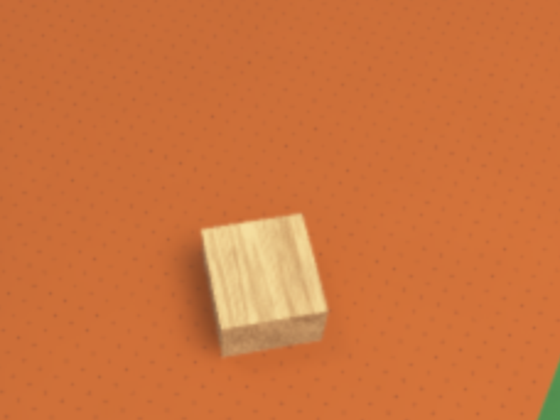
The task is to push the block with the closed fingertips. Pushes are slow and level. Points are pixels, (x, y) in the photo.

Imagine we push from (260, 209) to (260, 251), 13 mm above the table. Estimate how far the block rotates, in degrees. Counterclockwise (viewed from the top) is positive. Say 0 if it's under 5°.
0
